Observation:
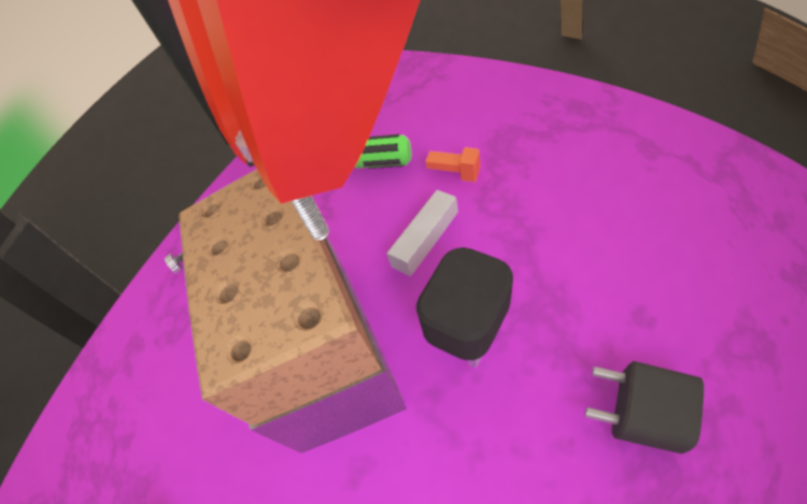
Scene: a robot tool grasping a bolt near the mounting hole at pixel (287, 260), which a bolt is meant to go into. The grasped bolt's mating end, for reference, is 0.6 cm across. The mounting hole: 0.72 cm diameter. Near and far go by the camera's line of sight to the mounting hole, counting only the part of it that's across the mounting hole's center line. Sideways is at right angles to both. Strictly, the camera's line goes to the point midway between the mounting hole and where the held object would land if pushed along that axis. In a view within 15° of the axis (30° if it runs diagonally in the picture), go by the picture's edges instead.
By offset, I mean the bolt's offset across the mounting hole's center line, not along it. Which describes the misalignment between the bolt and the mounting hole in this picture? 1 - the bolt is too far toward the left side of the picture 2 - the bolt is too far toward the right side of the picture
2
